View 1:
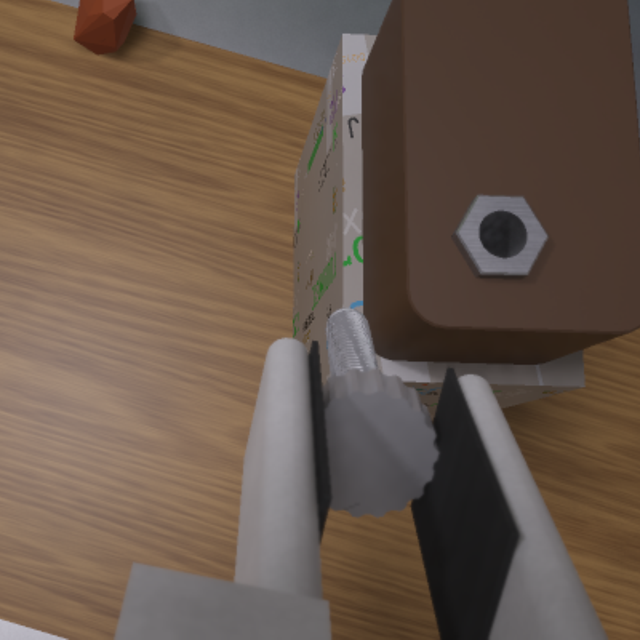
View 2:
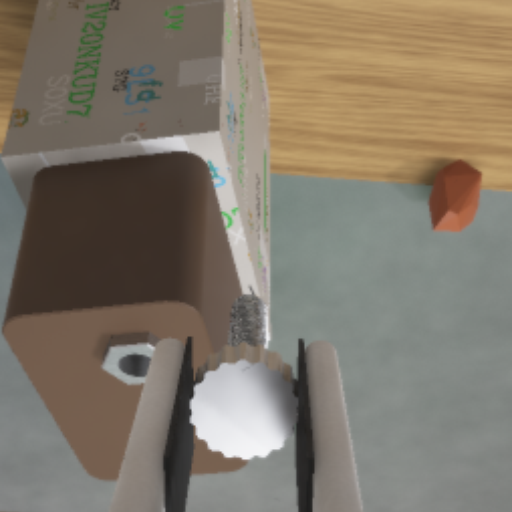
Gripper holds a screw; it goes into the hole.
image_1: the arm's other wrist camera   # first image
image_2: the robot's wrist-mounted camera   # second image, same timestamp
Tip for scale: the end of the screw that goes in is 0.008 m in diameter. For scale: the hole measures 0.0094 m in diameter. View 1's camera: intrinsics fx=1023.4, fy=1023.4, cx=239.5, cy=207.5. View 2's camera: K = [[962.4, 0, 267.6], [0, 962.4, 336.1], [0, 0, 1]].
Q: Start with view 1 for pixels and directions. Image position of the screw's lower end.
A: (347, 327)
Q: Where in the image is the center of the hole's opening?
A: (503, 234)
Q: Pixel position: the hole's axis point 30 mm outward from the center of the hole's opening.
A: (557, 189)
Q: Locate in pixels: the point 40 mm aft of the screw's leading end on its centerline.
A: (363, 427)
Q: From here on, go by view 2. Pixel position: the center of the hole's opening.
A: (137, 365)
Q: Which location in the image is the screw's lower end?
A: (249, 310)
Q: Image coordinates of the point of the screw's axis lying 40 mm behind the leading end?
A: (245, 389)
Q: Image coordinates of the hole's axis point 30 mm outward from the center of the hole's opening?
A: (126, 476)
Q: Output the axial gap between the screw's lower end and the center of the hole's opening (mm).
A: 2.0 mm
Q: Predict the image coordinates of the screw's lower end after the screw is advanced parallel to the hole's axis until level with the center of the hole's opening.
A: (249, 303)
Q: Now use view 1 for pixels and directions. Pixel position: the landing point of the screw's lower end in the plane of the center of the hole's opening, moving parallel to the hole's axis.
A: (345, 329)
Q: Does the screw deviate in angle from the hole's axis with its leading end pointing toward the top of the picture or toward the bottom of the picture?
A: up
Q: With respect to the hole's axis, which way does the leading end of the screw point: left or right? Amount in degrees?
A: right, 5°
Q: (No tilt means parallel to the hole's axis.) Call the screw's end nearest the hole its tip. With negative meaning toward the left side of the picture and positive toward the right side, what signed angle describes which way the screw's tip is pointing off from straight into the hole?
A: +5°
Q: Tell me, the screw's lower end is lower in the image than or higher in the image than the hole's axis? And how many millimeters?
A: lower, 18.4 mm
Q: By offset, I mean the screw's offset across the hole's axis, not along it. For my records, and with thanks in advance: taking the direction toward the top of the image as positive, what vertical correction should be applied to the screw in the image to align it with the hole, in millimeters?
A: +18.4 mm
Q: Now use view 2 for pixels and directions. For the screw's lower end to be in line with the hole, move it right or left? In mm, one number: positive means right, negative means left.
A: -24.7
